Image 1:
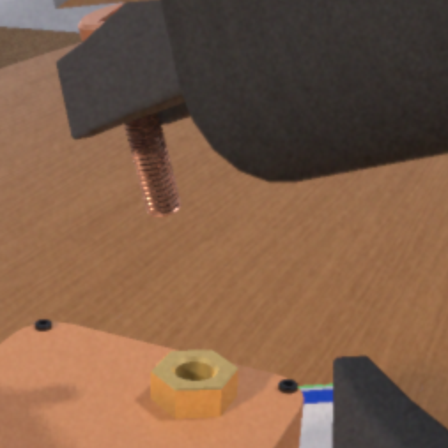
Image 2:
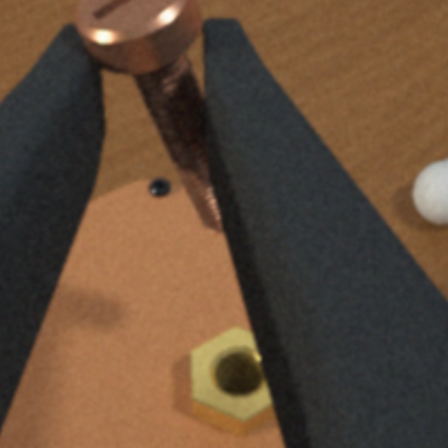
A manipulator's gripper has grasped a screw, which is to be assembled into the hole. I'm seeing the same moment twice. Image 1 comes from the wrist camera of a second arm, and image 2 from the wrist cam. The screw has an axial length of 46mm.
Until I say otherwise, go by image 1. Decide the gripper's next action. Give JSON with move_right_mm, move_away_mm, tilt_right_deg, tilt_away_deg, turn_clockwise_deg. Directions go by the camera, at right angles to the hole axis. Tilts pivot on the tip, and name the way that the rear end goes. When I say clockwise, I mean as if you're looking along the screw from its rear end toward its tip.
{"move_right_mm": 7.2, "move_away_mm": -6.9, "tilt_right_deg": 13, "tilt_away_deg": 6, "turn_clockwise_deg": 0}

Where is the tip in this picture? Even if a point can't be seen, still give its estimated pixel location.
[164, 209]

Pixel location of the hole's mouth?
[194, 368]

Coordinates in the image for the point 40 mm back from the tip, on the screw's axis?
[120, 38]

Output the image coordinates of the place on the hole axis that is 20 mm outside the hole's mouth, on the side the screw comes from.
[196, 290]

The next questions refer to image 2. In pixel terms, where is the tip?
[224, 215]

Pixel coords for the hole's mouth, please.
[239, 371]

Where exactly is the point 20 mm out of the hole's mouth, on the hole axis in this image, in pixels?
[241, 319]

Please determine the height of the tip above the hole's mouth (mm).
36.5 mm

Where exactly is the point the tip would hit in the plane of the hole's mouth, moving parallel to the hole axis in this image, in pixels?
[225, 326]

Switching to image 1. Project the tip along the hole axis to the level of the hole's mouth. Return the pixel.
[163, 353]
